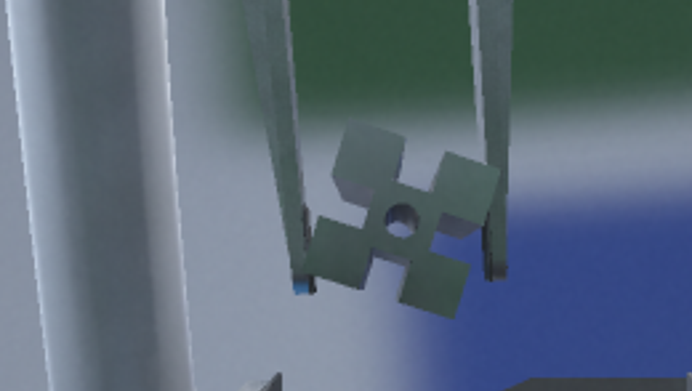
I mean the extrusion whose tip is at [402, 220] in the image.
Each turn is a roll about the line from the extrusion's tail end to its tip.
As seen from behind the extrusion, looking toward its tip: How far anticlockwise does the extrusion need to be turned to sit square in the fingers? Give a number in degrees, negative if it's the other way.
-22
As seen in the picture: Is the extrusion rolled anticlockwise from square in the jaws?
no
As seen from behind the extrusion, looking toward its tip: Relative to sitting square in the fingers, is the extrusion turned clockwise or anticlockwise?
anticlockwise
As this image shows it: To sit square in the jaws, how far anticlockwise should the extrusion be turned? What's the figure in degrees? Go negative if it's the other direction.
22
